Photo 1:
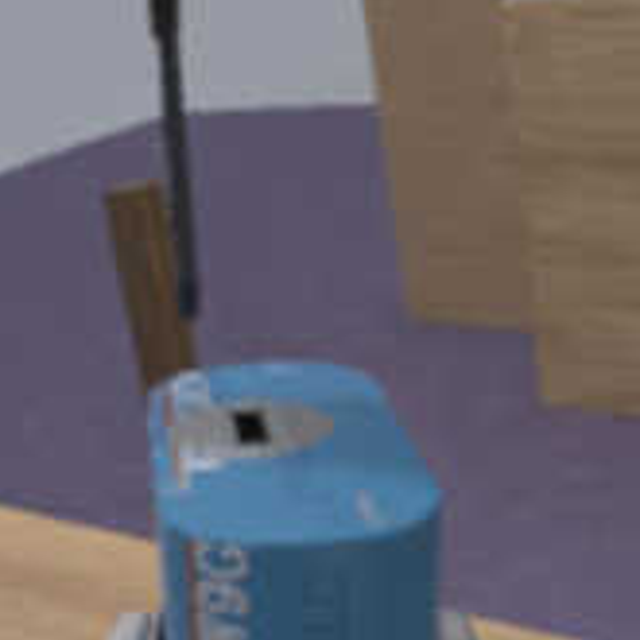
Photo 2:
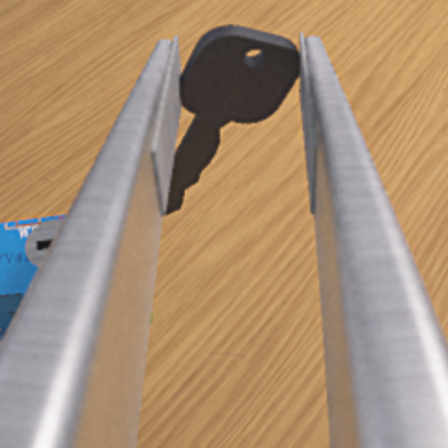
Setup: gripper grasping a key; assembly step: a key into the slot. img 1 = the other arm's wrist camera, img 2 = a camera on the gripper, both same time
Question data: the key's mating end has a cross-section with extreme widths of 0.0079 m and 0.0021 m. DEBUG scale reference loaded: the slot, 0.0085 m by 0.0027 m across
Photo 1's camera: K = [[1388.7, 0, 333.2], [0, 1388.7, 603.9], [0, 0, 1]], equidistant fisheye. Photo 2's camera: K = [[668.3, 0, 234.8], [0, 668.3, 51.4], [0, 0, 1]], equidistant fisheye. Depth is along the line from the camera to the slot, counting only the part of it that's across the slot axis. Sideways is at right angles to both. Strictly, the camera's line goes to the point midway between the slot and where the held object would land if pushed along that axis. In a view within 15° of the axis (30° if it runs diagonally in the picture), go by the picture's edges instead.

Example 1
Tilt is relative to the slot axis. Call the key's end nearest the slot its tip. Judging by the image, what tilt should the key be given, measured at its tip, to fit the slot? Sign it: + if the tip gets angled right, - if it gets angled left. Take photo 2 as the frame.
27°
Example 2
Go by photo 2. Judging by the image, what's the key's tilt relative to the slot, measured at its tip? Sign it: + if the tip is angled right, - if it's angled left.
-27°
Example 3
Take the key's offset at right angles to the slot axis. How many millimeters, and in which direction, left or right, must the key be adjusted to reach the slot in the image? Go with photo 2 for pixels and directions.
26.8 mm, left
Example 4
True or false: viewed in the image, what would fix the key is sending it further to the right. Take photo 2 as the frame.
False
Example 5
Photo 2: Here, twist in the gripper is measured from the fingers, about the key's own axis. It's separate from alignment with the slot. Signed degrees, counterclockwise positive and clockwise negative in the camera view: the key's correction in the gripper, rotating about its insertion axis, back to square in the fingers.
-11°
